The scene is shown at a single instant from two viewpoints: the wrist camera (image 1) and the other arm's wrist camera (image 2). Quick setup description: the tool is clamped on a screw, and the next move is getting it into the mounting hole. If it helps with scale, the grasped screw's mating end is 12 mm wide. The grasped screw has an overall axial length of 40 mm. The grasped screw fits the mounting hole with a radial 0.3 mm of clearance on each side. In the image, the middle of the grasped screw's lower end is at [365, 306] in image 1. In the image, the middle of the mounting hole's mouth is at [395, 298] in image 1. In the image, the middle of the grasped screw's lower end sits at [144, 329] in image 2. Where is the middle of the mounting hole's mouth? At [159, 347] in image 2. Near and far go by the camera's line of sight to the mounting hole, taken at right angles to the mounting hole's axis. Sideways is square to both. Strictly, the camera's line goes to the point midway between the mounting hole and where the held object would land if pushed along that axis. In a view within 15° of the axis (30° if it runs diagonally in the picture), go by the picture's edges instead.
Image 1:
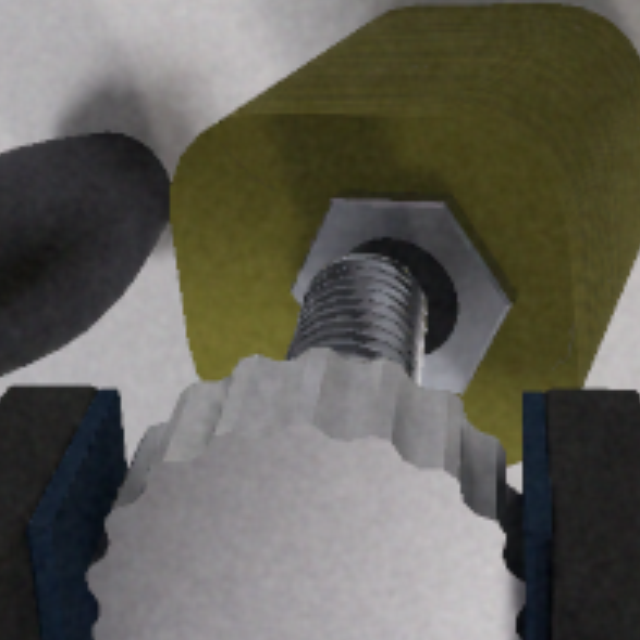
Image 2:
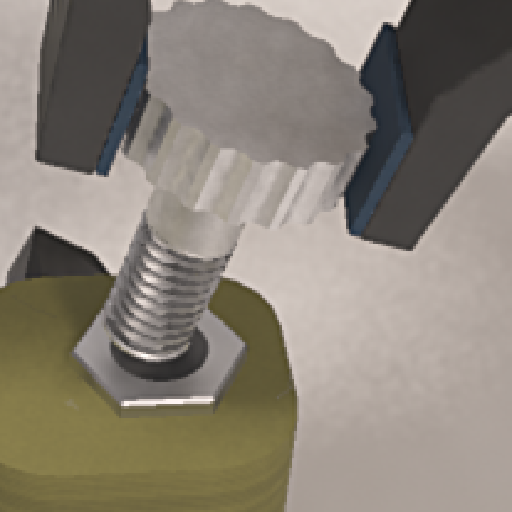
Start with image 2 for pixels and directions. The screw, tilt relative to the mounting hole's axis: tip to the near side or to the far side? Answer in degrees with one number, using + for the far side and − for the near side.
2
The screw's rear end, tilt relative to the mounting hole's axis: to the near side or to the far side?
near side
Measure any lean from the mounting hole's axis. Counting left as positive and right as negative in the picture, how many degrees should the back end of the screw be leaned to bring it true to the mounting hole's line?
16°
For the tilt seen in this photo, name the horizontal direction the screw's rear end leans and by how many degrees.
Right, 16°
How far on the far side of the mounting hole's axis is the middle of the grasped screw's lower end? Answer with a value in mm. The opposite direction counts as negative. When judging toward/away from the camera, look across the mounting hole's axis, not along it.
0.2
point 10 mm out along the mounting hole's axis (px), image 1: [357, 347]
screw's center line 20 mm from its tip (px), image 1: [341, 431]
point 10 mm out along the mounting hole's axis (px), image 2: [163, 287]
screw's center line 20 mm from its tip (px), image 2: [196, 213]
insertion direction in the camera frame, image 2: [-0.02, 0.67, 0.74]
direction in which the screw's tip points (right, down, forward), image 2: [-0.29, 0.61, 0.74]
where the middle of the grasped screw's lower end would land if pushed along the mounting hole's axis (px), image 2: [144, 345]
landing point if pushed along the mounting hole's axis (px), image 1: [376, 293]
